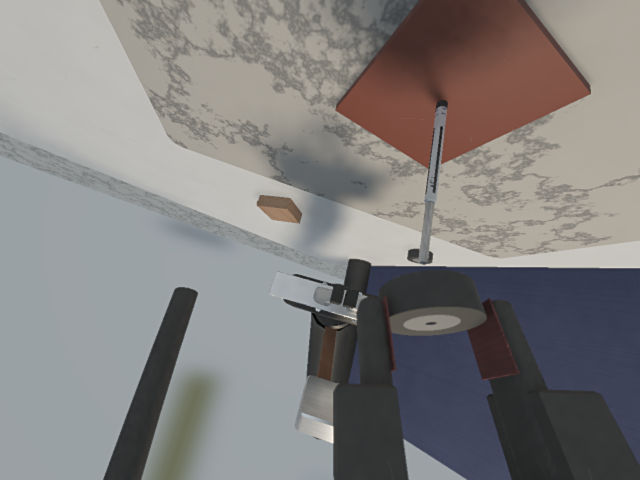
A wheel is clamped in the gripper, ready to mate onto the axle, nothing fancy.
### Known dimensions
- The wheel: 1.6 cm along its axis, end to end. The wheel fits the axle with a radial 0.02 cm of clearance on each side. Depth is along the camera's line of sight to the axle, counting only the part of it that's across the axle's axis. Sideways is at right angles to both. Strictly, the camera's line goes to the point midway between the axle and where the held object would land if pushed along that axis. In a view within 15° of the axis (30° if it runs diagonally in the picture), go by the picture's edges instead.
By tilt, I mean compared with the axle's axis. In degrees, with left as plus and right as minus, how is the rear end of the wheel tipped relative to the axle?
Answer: -17°

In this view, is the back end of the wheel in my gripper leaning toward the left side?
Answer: No

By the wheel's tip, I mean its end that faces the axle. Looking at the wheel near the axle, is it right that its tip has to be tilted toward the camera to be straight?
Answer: Yes

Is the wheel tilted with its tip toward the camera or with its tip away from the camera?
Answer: It's tilted 14° with its tip away from the camera.

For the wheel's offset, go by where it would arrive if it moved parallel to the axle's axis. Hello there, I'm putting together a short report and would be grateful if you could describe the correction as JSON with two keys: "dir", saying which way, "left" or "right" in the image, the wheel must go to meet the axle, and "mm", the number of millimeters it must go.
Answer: {"dir": "left", "mm": 1.7}

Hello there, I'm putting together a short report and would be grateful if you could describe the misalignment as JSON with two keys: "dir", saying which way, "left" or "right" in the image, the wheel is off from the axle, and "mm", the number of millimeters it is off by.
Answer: {"dir": "right", "mm": 1.7}
